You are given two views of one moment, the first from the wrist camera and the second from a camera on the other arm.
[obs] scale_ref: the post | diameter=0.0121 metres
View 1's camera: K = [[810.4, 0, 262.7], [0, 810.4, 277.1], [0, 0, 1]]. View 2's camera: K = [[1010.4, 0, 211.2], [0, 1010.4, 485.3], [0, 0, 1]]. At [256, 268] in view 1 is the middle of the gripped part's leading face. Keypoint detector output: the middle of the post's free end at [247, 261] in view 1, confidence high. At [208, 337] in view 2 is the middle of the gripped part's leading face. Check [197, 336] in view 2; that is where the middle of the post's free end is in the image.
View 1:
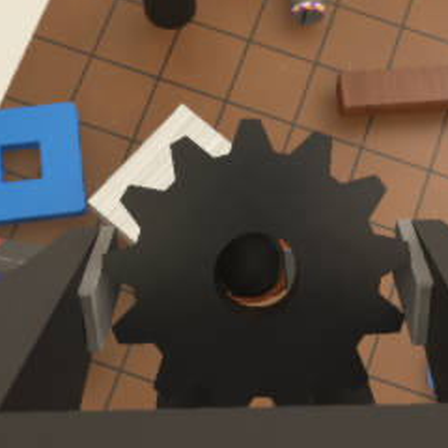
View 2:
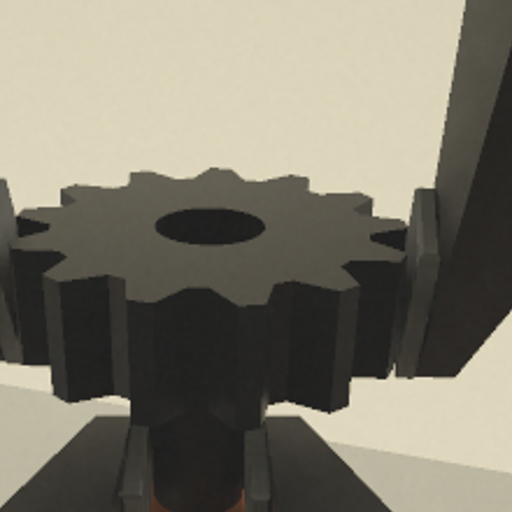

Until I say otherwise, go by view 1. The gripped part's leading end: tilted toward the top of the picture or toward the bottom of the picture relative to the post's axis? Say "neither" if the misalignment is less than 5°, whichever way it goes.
neither
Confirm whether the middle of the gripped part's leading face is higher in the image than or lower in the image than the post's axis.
lower
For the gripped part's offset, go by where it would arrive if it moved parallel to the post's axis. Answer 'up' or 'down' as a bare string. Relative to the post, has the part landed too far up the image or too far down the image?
down
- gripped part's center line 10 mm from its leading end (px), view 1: [256, 273]
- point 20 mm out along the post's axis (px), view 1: [244, 273]
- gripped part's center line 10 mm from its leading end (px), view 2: [209, 257]
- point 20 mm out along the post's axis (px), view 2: [195, 170]
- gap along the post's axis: 0 mm
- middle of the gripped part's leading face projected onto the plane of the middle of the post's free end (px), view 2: [208, 340]
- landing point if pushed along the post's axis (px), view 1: [256, 267]
